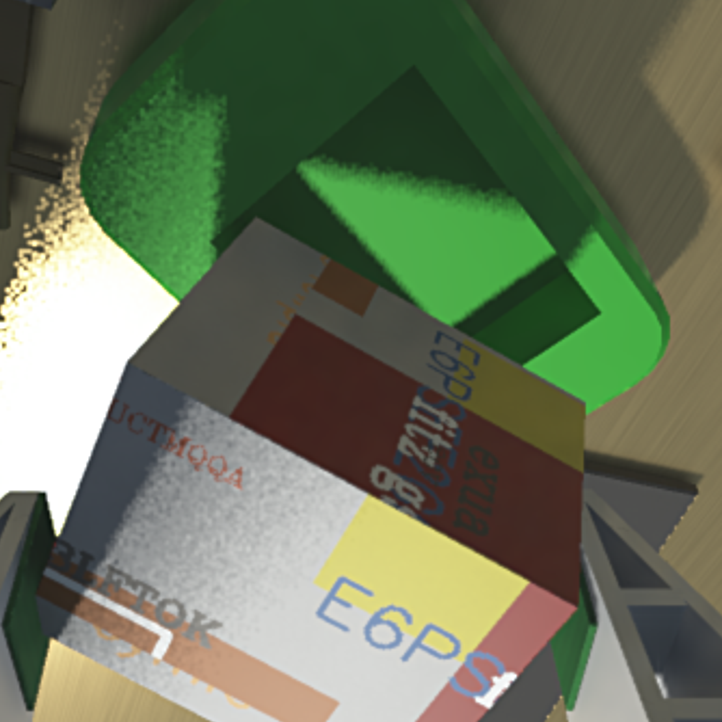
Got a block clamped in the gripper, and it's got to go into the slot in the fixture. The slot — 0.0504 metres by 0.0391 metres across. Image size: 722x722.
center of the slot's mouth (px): [410, 278]
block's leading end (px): [358, 422]
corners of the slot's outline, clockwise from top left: [209, 242], [414, 64], [602, 313], [408, 441]
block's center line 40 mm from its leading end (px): [290, 583]
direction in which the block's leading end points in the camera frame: [0.23, -0.57, 0.79]
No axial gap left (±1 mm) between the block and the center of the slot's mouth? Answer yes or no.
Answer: no
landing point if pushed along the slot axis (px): [351, 320]
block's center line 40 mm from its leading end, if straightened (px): [371, 628]
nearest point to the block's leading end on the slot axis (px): [425, 377]
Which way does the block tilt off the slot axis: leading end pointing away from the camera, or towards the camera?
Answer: away
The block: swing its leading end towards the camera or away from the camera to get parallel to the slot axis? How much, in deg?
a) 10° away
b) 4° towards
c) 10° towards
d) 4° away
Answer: c
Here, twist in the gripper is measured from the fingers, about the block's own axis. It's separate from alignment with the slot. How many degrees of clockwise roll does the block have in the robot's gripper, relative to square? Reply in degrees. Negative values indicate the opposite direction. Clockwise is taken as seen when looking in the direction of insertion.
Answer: 25
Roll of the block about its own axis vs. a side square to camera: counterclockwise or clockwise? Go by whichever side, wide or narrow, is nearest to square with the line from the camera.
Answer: clockwise
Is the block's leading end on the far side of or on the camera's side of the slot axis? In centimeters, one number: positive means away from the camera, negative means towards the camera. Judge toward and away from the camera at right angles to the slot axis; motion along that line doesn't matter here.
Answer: 0.61
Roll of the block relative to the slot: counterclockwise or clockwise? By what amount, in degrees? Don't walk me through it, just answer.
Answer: counterclockwise, 25°
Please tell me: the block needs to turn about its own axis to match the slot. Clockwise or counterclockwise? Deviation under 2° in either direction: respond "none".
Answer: clockwise
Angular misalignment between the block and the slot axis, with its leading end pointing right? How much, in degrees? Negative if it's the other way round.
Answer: 12
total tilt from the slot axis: 16°
